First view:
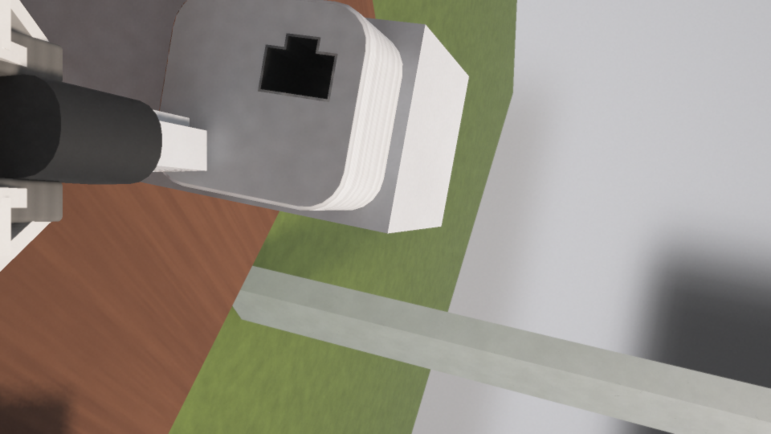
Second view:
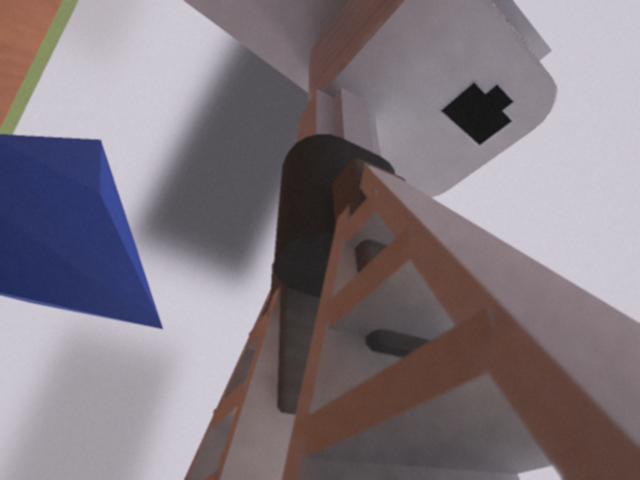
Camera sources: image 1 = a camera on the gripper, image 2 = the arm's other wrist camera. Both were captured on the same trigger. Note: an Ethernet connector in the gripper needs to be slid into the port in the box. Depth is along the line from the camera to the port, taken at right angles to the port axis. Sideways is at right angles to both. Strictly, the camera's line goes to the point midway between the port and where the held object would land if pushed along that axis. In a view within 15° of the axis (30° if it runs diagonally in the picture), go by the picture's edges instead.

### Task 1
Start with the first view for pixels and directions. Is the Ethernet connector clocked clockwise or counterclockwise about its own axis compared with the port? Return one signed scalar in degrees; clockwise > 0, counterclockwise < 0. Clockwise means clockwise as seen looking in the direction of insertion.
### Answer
-10.6
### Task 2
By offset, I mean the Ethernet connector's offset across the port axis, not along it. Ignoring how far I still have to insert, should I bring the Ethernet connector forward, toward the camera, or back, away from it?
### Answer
I should bring it forward.
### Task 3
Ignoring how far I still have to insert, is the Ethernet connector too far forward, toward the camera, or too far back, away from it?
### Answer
It's too far back.
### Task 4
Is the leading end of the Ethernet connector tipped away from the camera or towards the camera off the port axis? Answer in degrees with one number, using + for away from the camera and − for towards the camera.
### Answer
-1.3
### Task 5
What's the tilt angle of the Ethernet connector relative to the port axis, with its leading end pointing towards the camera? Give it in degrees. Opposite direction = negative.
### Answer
1.3
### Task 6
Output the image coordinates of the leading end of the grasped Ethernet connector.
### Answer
[177, 151]
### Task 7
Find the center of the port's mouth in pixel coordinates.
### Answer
[297, 72]
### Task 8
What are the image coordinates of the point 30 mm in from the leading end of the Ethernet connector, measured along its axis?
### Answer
[28, 130]
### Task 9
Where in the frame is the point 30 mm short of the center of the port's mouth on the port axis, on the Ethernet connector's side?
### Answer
[187, 20]
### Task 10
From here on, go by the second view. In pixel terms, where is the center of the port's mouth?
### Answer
[476, 115]
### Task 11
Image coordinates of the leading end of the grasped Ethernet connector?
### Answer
[336, 118]
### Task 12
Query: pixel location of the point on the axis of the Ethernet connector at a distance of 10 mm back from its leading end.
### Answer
[338, 153]
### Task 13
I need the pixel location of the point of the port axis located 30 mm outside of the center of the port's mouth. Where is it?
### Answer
[540, 247]
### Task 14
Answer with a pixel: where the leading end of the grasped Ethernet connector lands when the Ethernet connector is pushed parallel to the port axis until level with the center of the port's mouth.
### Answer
[336, 117]
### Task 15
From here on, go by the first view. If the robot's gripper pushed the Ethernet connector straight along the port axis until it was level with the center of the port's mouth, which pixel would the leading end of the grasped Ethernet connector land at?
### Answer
[178, 151]
